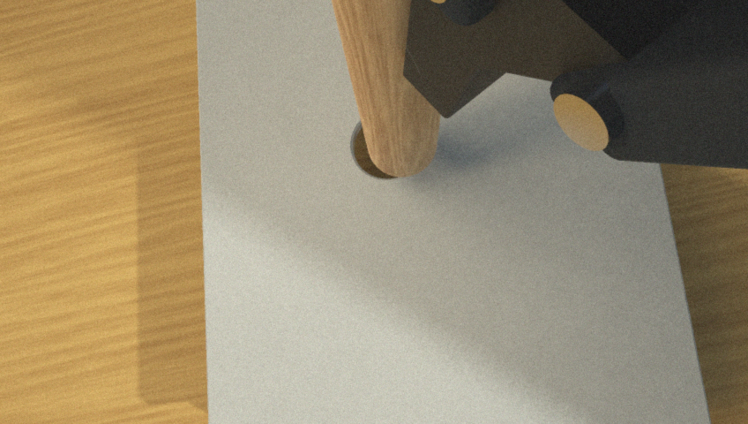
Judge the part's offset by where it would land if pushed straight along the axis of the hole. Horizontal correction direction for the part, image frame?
left

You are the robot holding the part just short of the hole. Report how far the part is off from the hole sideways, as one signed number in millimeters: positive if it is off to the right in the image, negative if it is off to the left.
+2.7 mm

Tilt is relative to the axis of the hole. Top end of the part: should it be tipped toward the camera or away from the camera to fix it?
away

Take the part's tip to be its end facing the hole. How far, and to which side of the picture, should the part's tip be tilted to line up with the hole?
4° to the right

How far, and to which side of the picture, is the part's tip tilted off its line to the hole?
4° to the left

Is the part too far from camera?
No
